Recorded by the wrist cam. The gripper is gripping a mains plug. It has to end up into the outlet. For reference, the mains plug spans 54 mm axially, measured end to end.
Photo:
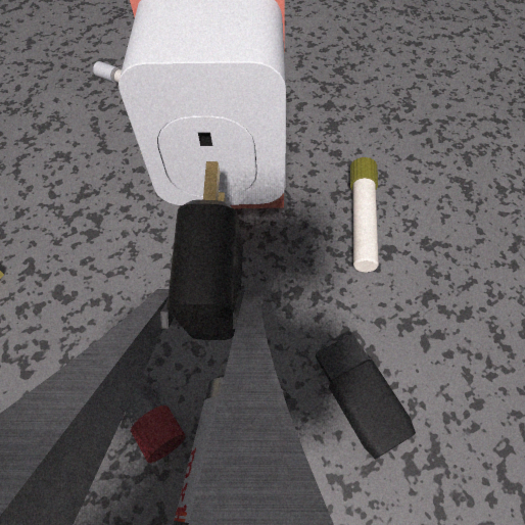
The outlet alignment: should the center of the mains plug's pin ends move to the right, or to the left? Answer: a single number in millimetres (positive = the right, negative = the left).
-3.2

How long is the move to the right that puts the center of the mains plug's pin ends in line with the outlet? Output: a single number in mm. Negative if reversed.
-3.2

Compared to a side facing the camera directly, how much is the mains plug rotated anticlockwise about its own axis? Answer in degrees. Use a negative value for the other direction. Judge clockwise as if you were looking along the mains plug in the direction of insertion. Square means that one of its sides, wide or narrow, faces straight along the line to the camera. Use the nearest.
8

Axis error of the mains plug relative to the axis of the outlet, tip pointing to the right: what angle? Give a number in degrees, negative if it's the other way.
0

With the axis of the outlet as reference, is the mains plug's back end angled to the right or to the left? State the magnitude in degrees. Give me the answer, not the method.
0 degrees

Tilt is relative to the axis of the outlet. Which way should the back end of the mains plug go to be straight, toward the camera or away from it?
Toward the camera, by 12°.

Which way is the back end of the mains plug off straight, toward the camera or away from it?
Away from the camera, by 12°.
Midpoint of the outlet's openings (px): (209, 160)
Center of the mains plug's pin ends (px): (216, 181)
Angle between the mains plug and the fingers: 53 degrees
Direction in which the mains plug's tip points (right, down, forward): [0.01, -0.93, 0.38]
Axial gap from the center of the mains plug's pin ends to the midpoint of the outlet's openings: 10.0 mm
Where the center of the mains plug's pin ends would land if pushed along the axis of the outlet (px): (218, 160)
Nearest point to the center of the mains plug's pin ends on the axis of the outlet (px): (207, 181)
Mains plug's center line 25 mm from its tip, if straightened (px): (213, 238)
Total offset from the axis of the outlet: 3.2 mm
